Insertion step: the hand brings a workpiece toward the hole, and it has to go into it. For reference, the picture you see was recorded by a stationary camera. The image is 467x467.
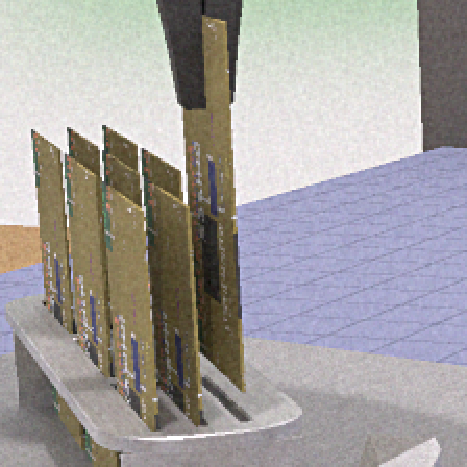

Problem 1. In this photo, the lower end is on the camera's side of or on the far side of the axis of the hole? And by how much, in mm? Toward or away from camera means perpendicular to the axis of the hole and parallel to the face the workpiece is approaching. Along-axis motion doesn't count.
Unclear from this view: probably between 3.0 mm to the camera's side and 7.0 mm to the far side. A closer look or another angle would help.
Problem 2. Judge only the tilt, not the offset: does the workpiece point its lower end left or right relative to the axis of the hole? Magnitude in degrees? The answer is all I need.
0°
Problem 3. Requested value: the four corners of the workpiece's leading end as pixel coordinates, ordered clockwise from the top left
[197, 350], [201, 350], [244, 391], [241, 392]
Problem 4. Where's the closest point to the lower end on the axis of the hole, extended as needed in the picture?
[220, 370]
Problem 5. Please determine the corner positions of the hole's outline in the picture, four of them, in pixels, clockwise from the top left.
[195, 375], [204, 375], [252, 420], [242, 421]
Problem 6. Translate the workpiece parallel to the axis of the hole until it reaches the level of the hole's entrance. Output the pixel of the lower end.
[221, 396]
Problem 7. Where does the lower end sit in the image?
[220, 370]
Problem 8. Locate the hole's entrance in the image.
[222, 397]
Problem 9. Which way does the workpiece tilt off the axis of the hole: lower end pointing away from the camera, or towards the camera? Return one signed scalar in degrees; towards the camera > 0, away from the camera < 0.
0
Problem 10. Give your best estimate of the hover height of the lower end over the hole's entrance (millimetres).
6.7
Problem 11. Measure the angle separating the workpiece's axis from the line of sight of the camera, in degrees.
78
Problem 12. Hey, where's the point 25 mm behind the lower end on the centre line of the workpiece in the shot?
[214, 270]
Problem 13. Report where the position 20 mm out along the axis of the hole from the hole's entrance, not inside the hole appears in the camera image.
[217, 317]
